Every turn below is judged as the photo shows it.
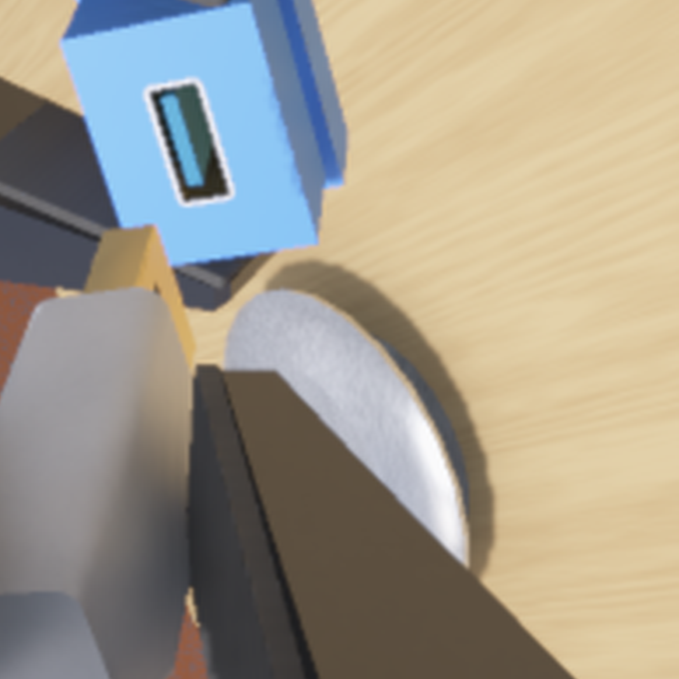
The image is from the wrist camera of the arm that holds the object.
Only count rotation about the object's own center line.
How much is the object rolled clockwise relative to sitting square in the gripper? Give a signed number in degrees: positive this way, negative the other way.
-19
